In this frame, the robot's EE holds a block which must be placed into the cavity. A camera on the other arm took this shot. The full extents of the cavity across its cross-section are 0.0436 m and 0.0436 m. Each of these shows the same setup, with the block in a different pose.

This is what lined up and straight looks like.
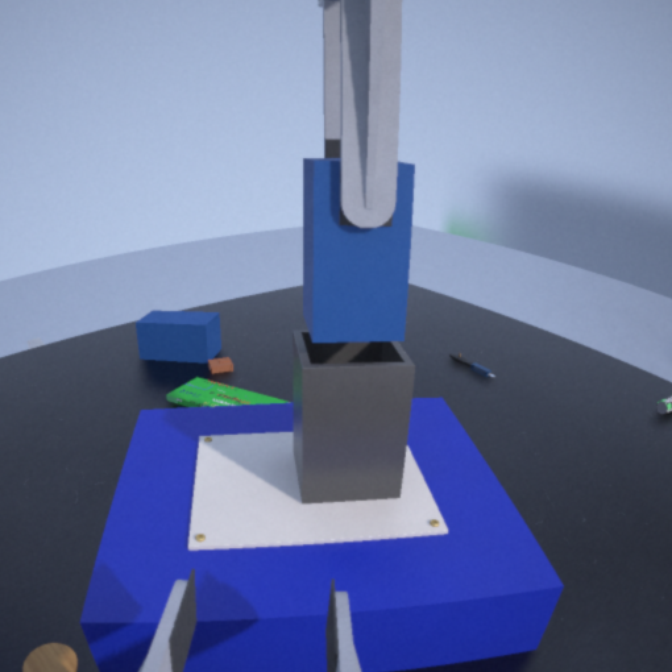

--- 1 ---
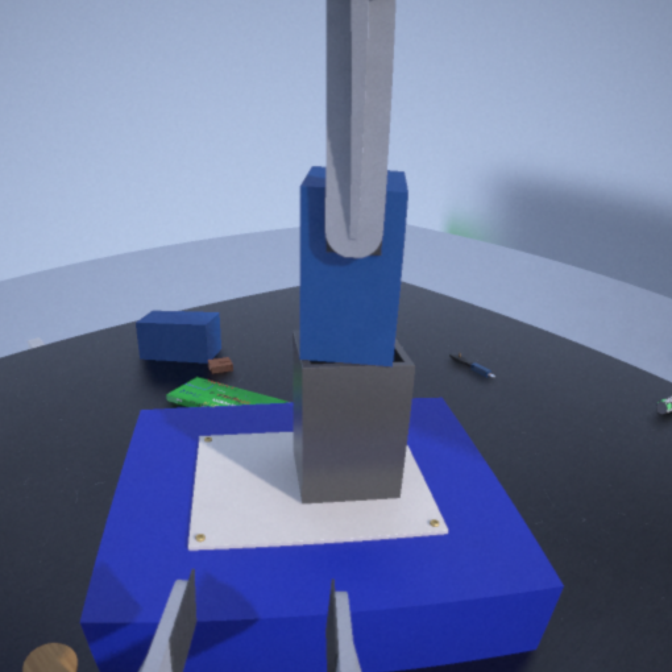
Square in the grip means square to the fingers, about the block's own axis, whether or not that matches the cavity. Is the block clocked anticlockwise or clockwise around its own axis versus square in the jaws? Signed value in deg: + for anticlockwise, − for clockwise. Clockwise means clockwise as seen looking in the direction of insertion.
0

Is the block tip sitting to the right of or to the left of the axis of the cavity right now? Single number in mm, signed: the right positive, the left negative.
-0.7

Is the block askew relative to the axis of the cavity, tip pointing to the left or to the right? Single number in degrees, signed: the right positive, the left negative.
-1

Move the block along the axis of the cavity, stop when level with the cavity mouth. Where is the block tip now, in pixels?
[348, 347]

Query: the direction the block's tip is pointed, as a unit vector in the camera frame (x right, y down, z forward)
[0.01, 0.76, 0.65]

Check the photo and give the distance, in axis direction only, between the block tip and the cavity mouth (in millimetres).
3.7

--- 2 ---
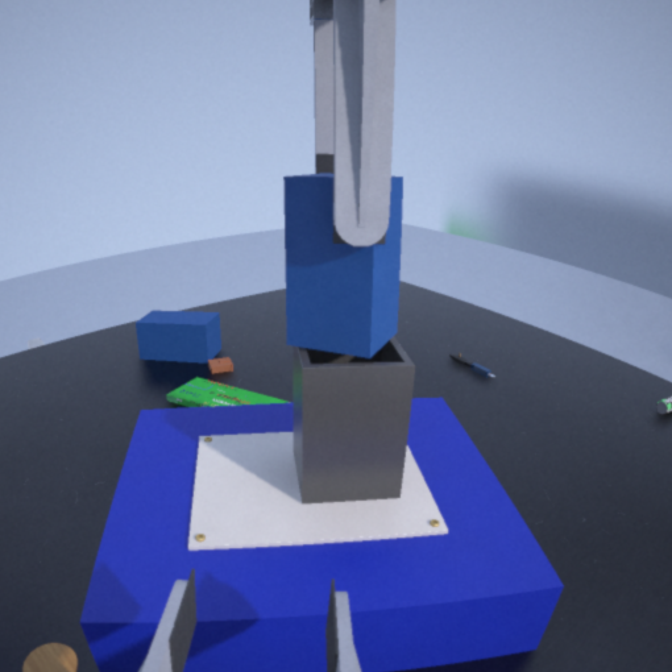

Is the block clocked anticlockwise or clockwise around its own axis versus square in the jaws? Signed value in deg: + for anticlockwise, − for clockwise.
-32

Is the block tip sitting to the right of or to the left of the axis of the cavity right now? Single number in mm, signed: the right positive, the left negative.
-3.1

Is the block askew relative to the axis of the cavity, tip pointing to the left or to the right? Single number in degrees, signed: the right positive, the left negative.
1

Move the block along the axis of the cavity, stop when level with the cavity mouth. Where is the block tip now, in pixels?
[343, 342]

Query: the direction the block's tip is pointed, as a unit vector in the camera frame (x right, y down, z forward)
[0.01, 0.86, 0.51]

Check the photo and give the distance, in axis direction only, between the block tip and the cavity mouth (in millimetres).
2.3

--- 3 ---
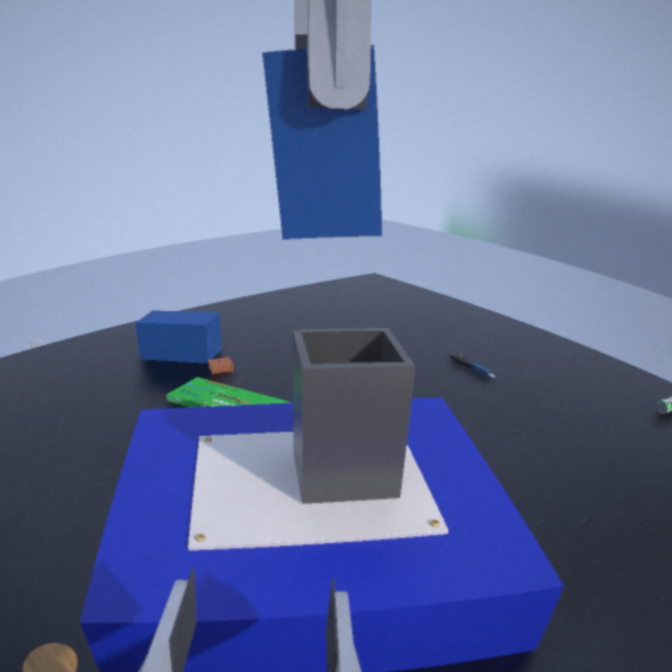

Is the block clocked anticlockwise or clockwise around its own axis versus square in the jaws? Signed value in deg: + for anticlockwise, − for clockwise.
-11

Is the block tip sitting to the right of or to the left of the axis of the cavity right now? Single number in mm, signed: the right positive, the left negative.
-9.1

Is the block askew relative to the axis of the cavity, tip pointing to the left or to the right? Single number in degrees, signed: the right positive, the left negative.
4

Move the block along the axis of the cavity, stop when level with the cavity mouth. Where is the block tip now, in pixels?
[331, 345]

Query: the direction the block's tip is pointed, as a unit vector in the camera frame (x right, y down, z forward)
[0.09, 0.76, 0.65]

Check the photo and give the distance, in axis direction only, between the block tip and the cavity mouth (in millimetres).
60.1

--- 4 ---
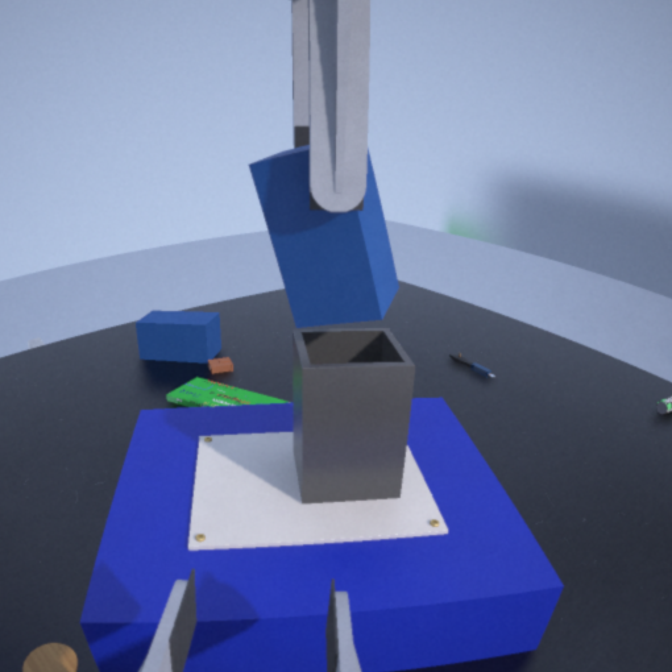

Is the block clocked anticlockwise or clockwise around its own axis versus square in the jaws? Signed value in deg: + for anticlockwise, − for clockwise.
-27

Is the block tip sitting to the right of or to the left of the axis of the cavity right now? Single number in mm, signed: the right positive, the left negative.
-0.8

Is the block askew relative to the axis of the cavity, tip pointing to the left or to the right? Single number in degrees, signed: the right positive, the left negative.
14

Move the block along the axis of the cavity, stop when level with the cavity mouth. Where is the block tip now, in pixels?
[348, 340]

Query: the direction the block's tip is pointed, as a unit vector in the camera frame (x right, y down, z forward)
[0.26, 0.80, 0.54]

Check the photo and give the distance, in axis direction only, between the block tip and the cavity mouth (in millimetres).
18.0

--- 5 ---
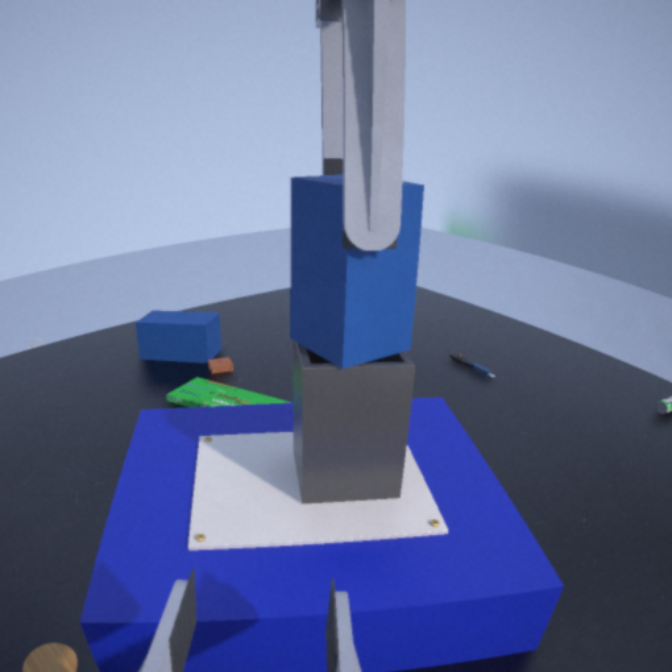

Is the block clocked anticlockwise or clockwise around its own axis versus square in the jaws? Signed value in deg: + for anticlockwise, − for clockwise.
29

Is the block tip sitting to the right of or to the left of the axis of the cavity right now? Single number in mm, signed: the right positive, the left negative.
-0.2

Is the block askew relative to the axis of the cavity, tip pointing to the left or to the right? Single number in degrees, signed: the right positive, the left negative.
-1

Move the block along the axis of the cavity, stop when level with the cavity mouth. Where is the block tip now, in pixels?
[349, 345]

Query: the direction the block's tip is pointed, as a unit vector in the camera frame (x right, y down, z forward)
[0.00, 0.83, 0.56]

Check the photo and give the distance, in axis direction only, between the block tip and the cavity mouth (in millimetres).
1.1

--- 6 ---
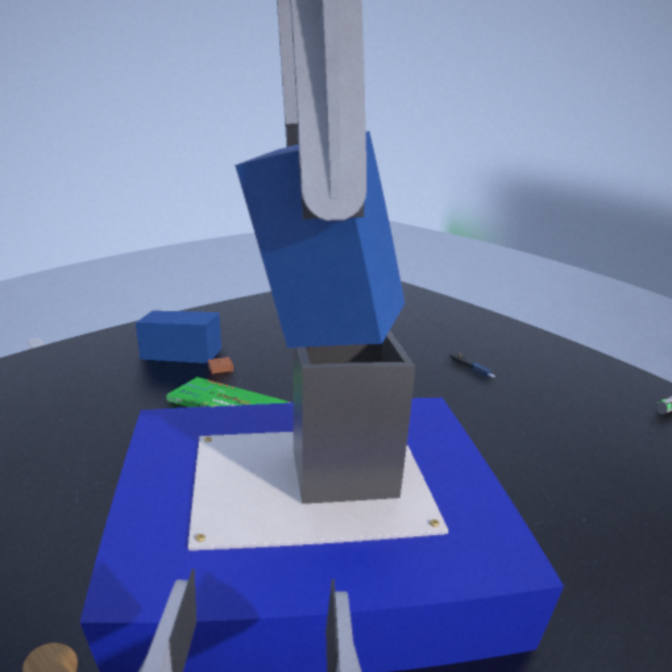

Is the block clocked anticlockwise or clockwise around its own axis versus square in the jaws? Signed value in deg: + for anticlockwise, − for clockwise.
-29

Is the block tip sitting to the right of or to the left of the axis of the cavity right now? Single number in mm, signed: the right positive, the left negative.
-1.1

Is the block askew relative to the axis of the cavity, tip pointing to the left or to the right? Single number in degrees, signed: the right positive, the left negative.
14

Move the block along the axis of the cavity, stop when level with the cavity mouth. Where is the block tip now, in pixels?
[346, 363]

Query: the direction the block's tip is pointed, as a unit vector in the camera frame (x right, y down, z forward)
[0.25, 0.80, 0.54]

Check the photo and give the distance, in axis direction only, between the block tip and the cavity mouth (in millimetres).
18.6

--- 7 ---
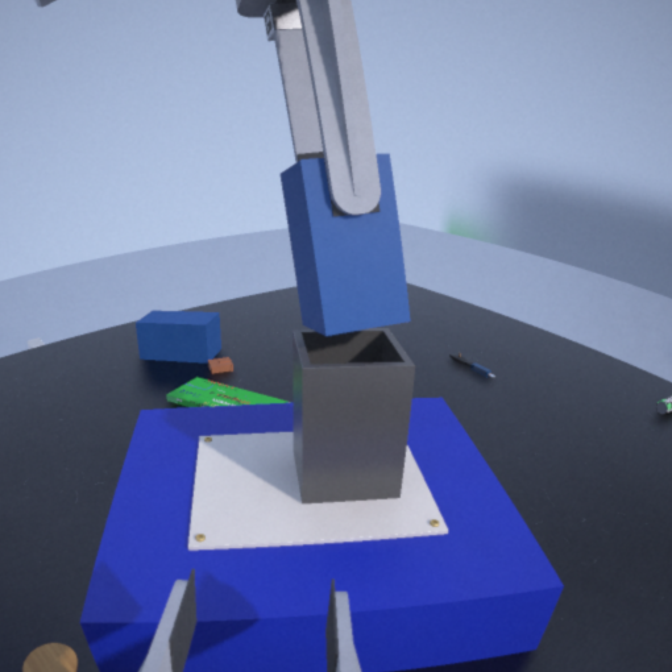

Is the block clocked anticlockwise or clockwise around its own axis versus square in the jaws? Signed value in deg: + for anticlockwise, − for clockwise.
0

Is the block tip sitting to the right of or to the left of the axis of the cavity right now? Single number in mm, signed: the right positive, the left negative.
1.5

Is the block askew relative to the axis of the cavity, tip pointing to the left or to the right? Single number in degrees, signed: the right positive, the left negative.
9

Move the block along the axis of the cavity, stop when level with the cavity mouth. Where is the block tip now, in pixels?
[353, 340]

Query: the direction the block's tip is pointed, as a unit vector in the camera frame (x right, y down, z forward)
[0.15, 0.92, 0.37]

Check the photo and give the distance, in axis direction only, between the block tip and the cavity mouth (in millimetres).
9.4
